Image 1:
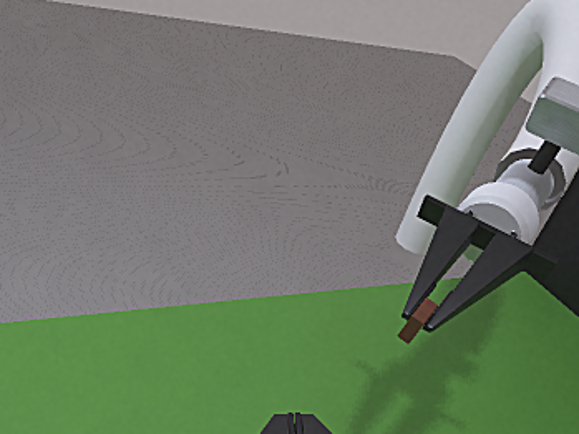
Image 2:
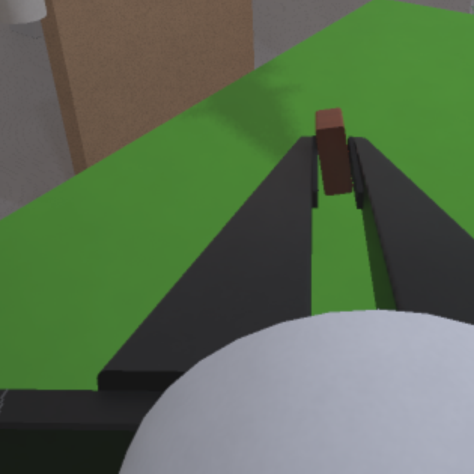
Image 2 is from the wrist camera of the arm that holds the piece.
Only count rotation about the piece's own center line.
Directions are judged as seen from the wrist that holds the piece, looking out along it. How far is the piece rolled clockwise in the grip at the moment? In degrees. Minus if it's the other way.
-9.0
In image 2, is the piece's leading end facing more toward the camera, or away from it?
Away
